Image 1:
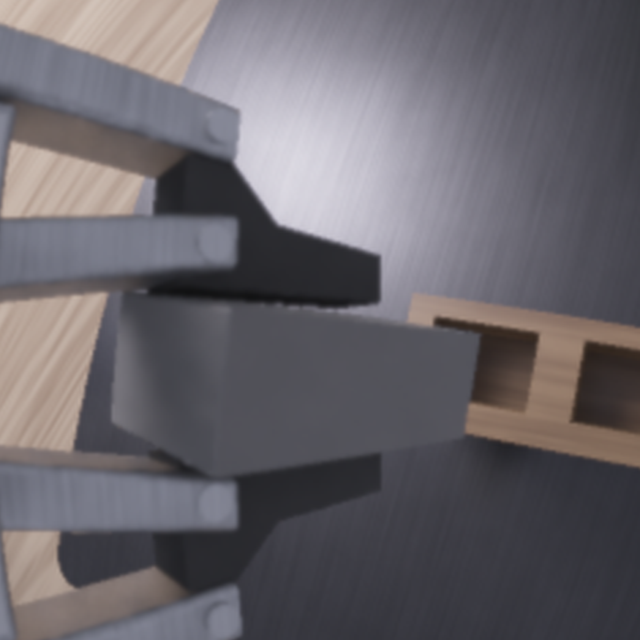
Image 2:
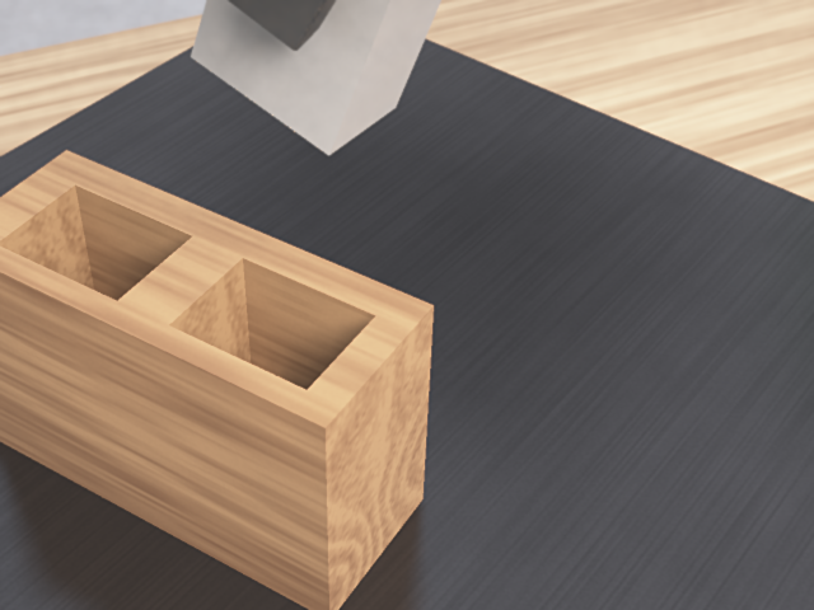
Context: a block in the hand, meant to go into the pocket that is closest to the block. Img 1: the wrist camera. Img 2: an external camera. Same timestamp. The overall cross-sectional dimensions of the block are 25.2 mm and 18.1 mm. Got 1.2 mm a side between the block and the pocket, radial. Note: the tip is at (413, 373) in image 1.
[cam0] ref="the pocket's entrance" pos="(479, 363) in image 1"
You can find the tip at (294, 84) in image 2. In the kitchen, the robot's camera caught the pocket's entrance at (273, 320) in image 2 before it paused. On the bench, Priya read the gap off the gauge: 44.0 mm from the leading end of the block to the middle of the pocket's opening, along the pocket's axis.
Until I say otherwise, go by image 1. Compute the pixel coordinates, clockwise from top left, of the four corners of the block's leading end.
(368, 315), (481, 334), (464, 437), (355, 407)
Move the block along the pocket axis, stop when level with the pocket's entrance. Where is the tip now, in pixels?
(466, 384)
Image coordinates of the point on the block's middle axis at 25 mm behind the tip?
(316, 373)
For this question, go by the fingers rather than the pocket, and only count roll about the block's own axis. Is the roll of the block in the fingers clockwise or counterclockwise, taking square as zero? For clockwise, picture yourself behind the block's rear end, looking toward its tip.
Clockwise
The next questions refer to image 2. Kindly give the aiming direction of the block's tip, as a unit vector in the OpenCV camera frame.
[-0.33, 0.66, 0.68]
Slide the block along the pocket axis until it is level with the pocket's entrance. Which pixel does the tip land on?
(303, 305)
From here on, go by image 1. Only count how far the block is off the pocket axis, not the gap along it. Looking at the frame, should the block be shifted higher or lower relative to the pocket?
Higher
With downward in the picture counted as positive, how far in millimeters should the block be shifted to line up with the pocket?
-5.2 mm
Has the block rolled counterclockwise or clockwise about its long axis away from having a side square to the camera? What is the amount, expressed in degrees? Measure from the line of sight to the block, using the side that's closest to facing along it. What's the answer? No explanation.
Clockwise, 10°
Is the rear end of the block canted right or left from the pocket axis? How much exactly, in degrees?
Left, 18°
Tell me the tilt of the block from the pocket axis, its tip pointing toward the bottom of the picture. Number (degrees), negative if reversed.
-3
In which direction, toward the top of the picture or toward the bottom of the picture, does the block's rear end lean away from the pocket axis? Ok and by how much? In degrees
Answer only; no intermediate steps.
Down, 3°
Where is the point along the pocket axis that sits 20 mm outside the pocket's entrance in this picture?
(460, 356)
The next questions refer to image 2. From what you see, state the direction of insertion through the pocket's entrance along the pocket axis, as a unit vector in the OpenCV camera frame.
[-0.03, 0.74, 0.68]
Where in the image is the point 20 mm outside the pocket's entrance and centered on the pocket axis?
(267, 227)
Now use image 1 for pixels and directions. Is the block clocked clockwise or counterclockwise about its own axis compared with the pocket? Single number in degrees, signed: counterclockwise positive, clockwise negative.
-1
